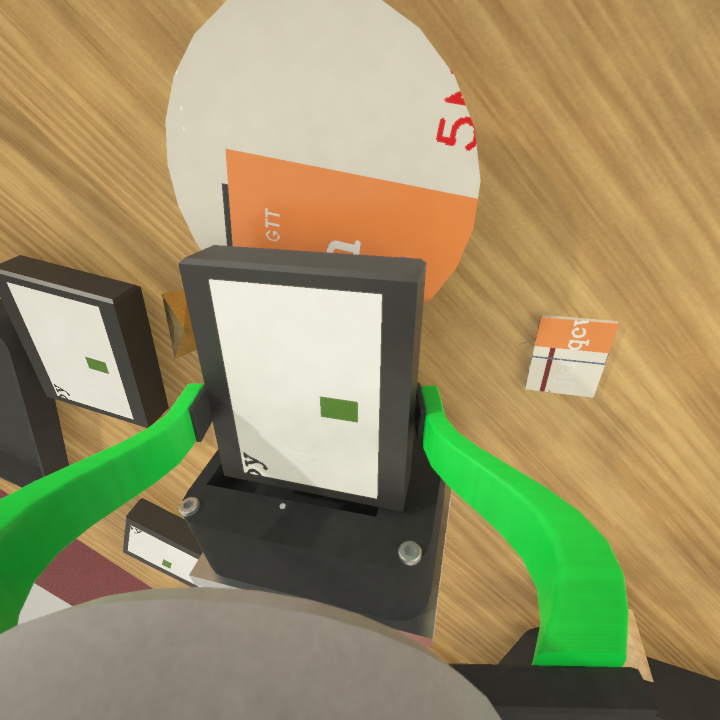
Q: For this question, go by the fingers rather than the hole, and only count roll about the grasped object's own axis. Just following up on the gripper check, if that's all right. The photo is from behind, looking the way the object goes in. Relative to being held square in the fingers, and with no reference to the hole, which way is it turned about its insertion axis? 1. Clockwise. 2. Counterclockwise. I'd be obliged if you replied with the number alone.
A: 1
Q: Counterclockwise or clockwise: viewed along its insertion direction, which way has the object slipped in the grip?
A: It has slipped clockwise in the grip.
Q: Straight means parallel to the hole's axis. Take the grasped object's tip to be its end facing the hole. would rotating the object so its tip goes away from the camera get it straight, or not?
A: yes
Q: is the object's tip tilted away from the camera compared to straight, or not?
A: no
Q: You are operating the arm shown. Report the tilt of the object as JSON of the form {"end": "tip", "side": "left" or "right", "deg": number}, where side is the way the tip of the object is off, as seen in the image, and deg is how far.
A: {"end": "tip", "side": "left", "deg": 7}
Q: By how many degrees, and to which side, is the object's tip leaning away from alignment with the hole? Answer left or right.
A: 7 degrees, left
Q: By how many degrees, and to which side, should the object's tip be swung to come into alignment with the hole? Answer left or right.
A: 7 degrees, right
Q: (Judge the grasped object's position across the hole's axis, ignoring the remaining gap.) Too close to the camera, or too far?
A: Too close.
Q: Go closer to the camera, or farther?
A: Farther.
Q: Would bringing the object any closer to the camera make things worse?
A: Yes
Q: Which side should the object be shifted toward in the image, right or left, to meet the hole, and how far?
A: Left, 7.6 mm
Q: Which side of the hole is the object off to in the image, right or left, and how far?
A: Right, 7.6 mm
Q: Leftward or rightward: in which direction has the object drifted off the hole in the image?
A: Rightward
